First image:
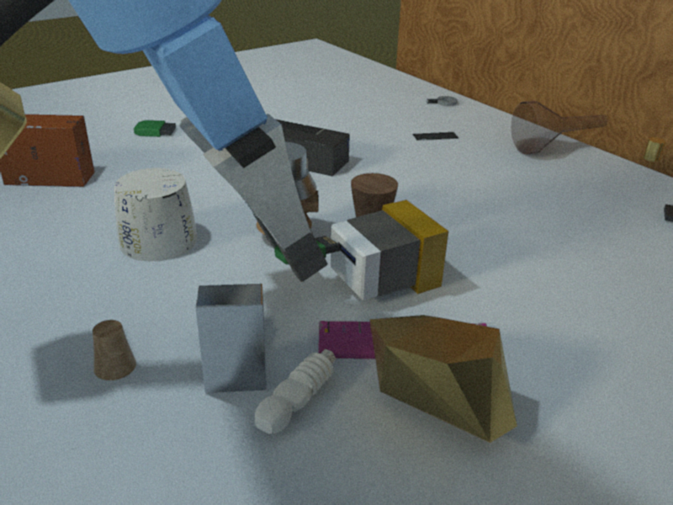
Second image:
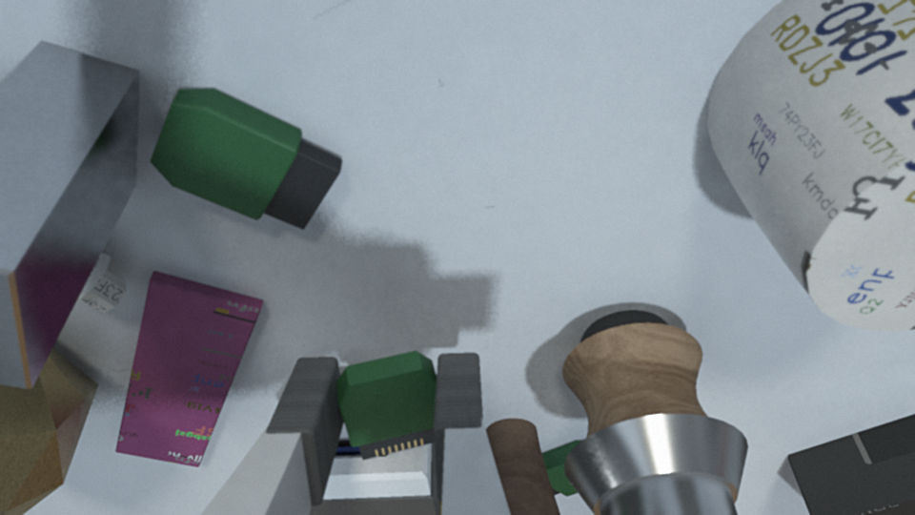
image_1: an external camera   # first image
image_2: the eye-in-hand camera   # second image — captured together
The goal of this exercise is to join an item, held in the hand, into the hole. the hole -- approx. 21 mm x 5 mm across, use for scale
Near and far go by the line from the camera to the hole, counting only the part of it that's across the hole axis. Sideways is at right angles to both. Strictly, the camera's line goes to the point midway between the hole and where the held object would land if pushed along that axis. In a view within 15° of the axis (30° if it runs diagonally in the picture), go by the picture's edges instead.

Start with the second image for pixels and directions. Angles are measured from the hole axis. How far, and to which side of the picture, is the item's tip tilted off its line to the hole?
1.6° to the left
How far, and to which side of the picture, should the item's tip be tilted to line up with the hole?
1.6° to the right
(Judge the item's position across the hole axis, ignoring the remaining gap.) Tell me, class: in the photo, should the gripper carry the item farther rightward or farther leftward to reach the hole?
It should carry it farther leftward.
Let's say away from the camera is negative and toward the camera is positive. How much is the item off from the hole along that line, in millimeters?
+5.4 mm
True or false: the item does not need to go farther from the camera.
False
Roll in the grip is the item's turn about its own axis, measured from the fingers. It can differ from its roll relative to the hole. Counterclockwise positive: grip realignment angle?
-13.6°
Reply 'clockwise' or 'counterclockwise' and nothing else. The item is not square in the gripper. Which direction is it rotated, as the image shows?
counterclockwise
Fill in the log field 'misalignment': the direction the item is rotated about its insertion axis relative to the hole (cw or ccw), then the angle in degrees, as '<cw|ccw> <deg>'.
ccw 13.5
